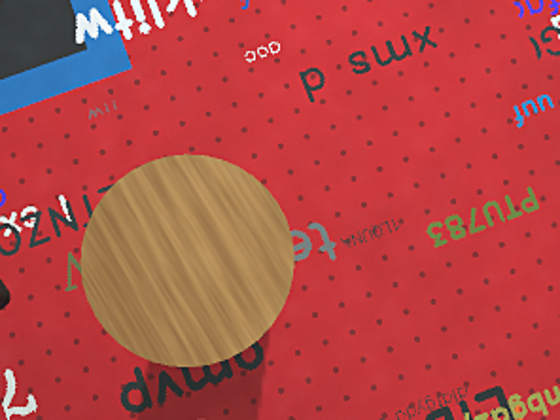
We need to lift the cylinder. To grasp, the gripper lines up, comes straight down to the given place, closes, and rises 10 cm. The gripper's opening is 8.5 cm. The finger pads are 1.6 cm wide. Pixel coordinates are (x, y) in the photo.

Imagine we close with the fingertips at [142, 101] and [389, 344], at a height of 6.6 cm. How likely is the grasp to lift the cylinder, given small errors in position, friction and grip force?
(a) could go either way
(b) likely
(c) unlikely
a
